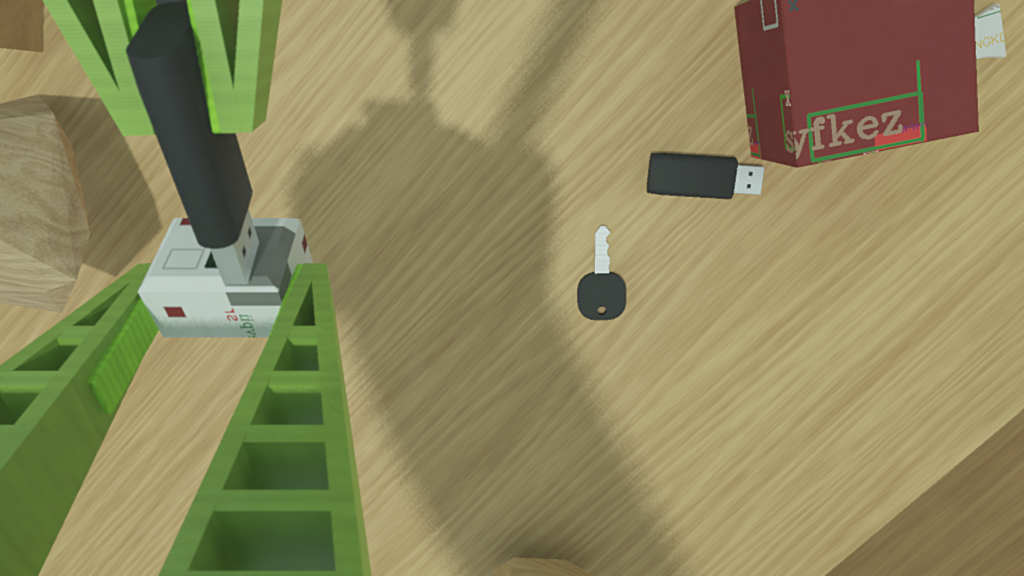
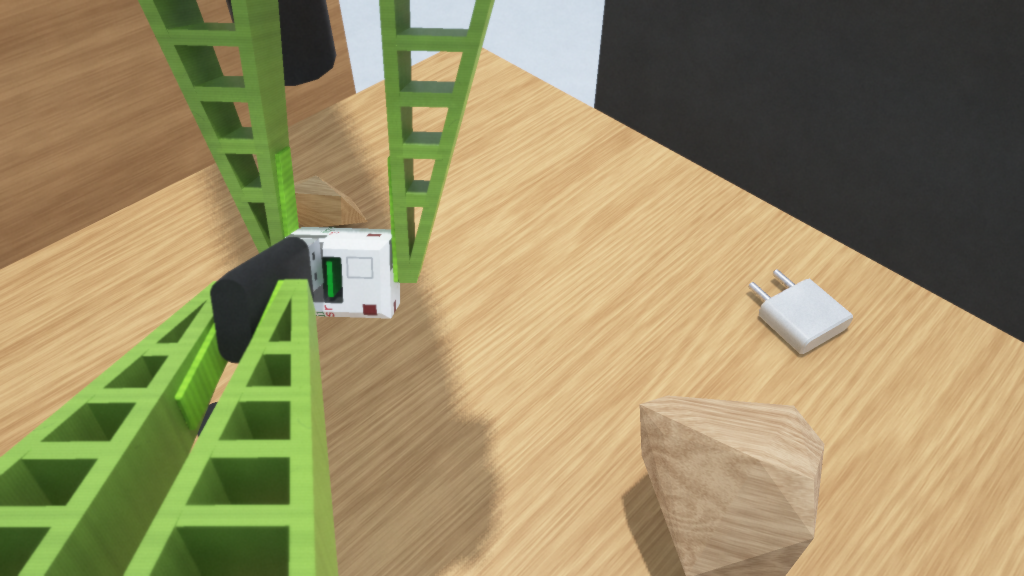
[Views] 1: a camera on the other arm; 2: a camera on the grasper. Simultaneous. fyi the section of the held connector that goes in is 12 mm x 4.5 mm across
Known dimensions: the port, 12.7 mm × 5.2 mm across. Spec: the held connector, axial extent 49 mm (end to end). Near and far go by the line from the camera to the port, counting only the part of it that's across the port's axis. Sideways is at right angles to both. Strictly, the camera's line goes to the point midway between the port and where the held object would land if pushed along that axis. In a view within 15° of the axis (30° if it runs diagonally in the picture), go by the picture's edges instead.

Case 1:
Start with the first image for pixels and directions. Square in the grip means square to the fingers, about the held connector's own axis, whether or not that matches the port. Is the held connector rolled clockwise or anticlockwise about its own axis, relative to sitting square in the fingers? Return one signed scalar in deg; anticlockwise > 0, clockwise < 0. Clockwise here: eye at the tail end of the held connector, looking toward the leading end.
0
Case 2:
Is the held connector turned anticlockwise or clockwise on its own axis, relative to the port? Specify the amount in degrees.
anticlockwise, 3 degrees
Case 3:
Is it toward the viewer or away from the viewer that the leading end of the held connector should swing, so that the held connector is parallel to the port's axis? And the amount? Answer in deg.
toward, 1 degree
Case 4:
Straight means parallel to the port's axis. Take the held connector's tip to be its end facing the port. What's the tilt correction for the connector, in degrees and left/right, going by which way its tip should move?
2° right
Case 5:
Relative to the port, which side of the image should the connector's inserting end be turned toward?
Right
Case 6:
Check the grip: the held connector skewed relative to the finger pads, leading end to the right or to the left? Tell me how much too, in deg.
left, 2 degrees
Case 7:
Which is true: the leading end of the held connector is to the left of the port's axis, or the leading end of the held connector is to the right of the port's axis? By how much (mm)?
right, 1.8 mm
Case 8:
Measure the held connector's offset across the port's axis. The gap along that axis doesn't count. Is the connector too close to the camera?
Yes.
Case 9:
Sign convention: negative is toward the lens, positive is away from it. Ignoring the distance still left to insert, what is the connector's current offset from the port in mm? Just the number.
-6.7
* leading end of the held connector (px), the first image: [242, 263]
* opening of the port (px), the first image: [225, 246]
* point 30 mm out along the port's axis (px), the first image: [174, 118]
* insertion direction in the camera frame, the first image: [0.00, 0.69, 0.73]
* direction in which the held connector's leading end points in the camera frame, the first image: [-0.03, 0.69, 0.73]
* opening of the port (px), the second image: [332, 280]
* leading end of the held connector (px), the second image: [313, 260]
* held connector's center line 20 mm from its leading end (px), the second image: [285, 281]
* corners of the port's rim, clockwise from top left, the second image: [321, 256], [341, 256], [343, 303], [323, 303]
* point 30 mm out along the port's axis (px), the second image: [296, 317]
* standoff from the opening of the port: 0.2 mm
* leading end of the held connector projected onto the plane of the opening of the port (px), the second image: [313, 260]
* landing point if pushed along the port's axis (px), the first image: [242, 264]
